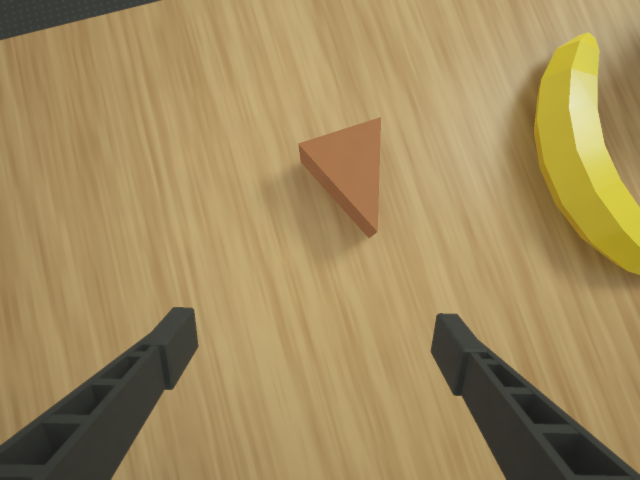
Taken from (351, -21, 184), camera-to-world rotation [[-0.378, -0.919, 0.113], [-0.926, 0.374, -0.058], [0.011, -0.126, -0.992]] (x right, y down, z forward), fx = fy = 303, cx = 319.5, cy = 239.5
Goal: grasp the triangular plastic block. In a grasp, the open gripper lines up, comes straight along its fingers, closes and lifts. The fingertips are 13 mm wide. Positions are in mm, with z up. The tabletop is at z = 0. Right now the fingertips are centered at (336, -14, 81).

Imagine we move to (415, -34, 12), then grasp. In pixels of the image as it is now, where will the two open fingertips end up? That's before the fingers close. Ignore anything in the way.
(229, 167) and (361, 170)

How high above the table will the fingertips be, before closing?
12 mm

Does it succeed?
No
